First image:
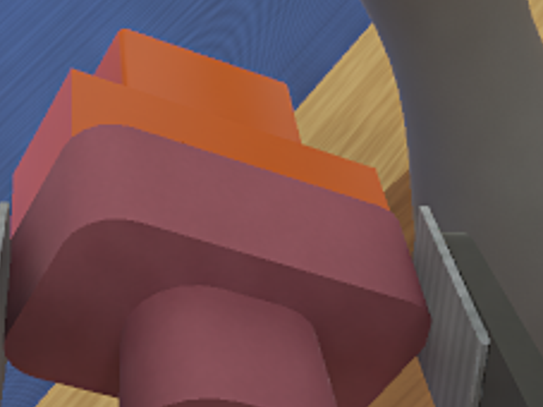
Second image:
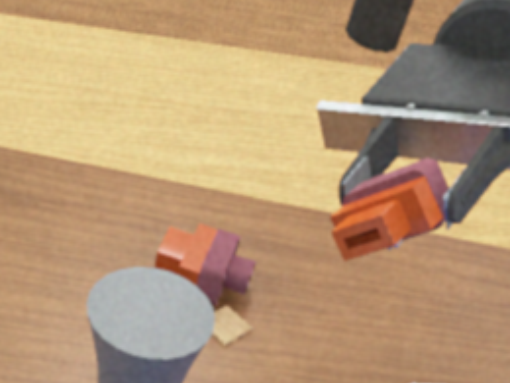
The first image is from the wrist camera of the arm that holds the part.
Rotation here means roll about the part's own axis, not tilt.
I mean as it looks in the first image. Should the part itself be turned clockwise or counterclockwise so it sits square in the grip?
counterclockwise

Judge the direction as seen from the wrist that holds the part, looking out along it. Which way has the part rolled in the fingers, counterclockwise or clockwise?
clockwise

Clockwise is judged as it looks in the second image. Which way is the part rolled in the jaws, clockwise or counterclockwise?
counterclockwise
